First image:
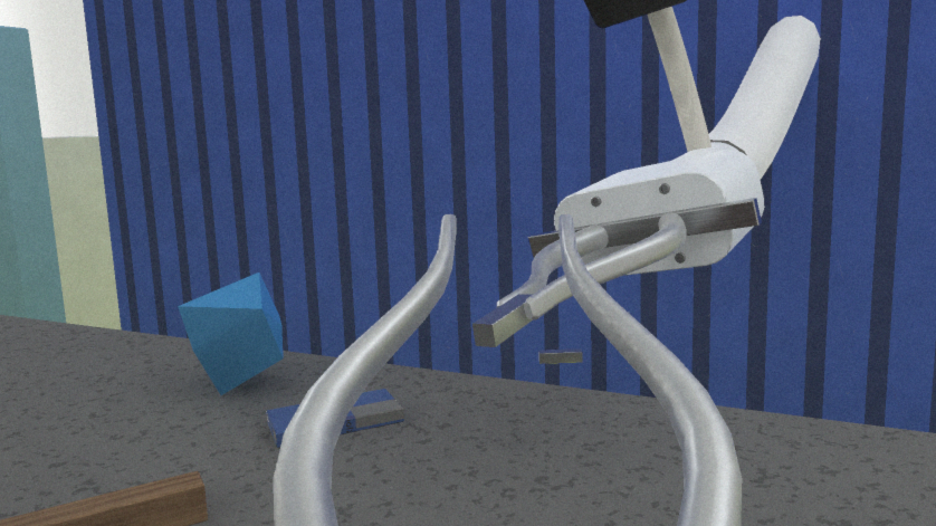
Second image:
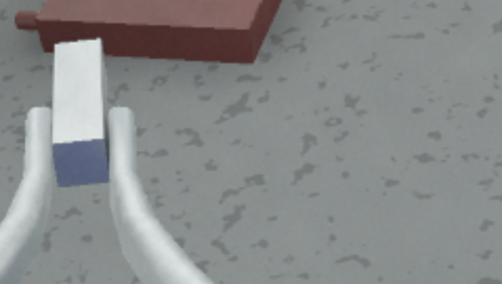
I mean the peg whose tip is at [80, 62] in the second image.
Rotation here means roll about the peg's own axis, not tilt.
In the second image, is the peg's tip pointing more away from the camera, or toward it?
Away
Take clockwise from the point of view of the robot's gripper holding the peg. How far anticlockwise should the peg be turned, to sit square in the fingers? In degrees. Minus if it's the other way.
-7
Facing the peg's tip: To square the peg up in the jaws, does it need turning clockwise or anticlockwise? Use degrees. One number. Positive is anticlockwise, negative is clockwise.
+7
